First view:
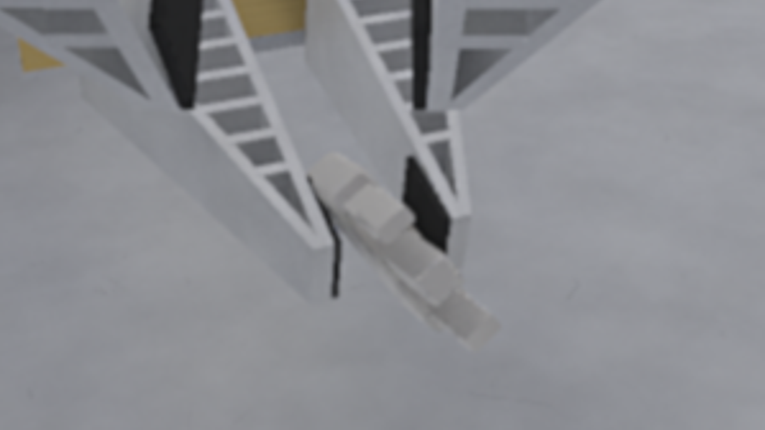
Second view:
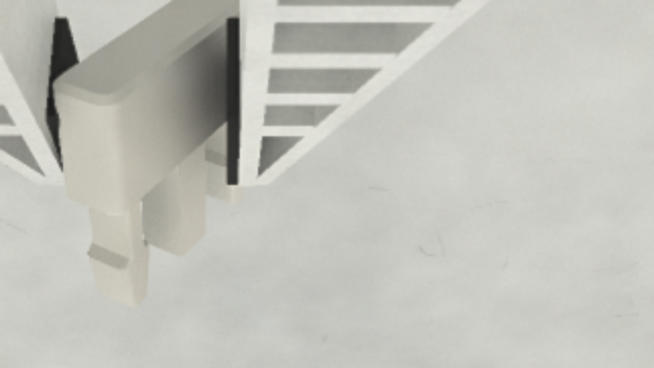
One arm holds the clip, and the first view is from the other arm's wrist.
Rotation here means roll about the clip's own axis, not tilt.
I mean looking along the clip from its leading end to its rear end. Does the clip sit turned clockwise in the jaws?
No
